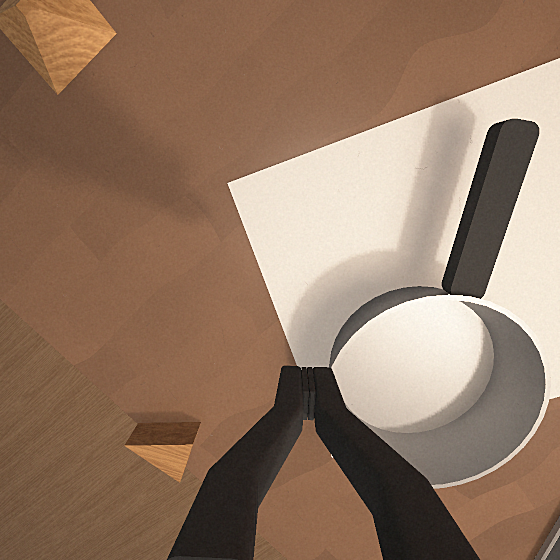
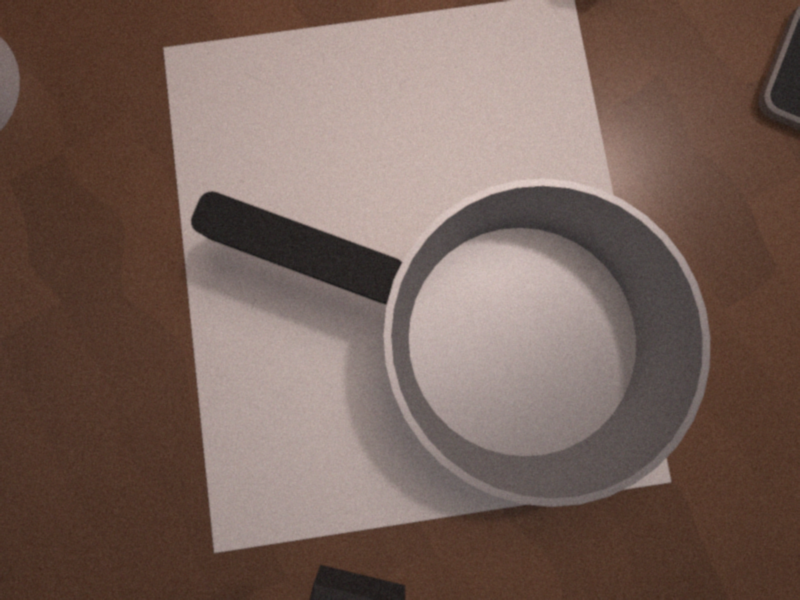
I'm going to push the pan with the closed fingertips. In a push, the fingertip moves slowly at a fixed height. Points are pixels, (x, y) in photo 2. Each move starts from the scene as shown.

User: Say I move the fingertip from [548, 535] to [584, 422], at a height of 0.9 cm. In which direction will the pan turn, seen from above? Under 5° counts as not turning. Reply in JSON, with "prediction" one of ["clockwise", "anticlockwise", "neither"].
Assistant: {"prediction": "anticlockwise"}

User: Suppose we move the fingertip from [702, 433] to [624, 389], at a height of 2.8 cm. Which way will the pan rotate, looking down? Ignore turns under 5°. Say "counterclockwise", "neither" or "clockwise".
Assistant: neither

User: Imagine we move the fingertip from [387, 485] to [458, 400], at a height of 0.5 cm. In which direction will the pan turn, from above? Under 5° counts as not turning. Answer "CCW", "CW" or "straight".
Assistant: straight
